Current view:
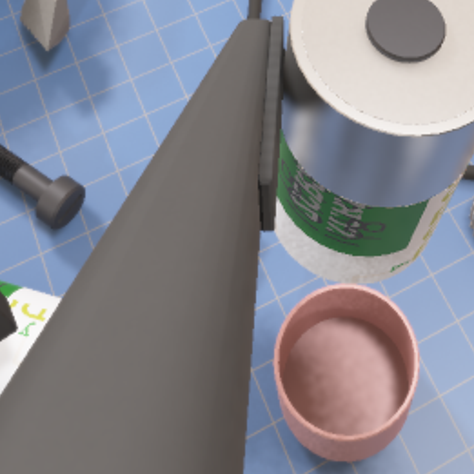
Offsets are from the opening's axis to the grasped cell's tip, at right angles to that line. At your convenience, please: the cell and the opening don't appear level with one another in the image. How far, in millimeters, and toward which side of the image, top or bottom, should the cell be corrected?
Toward the bottom, 8 mm
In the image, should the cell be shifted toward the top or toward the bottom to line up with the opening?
Toward the bottom
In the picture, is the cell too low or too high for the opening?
It's too high in the picture.
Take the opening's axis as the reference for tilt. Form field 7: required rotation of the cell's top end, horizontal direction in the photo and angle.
Left, 6°
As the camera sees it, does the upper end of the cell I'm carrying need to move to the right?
No
